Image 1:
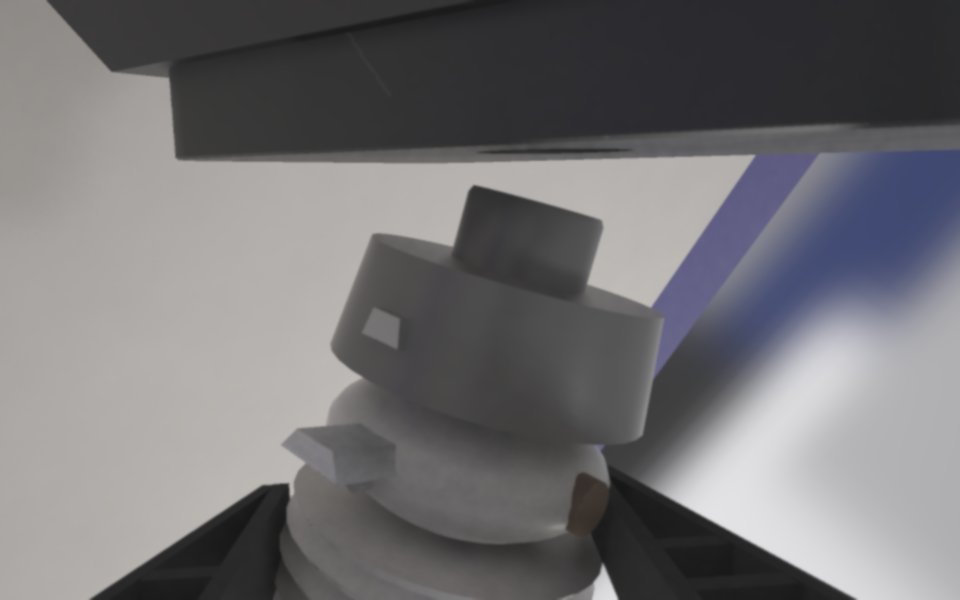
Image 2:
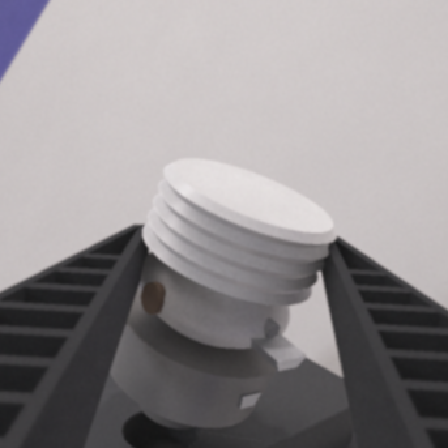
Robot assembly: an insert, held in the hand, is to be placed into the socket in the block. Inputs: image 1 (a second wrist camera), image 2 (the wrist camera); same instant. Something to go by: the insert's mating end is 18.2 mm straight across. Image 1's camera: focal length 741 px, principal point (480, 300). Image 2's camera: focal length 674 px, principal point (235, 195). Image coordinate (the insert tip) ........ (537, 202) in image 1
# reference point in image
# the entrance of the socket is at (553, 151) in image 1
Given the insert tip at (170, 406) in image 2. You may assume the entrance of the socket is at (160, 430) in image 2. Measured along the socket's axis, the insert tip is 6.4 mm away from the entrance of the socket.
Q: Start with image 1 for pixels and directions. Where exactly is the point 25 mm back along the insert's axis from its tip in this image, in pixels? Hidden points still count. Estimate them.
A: (486, 384)
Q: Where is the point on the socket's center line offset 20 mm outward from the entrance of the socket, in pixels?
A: (553, 306)
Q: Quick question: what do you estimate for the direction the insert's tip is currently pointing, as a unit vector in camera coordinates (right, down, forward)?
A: [0.27, -0.96, -0.12]
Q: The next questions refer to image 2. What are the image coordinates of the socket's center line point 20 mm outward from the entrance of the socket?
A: (164, 359)
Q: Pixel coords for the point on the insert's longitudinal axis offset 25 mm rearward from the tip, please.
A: (202, 322)
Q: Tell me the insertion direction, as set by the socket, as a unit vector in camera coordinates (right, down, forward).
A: [-0.07, 0.96, 0.26]
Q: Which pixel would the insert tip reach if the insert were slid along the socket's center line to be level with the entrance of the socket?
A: (168, 428)
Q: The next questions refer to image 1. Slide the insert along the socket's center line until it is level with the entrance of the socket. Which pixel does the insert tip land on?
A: (537, 151)
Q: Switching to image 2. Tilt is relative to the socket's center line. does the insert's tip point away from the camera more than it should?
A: yes
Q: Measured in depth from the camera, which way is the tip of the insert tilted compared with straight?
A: Away from the camera
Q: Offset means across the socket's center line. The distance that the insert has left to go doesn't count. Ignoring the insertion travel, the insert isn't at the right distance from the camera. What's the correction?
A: Bring it closer to the camera.
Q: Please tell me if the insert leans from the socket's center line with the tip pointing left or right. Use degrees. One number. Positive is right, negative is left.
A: -16
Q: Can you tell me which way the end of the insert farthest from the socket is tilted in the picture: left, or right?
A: Right
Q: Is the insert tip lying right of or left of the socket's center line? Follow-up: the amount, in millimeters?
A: 2.0 mm right
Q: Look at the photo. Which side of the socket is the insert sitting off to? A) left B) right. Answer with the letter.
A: B
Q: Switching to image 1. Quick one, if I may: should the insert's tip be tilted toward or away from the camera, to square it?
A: Toward
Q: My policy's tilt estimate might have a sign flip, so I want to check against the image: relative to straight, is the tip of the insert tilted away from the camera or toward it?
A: The tip is tilted away from the camera.
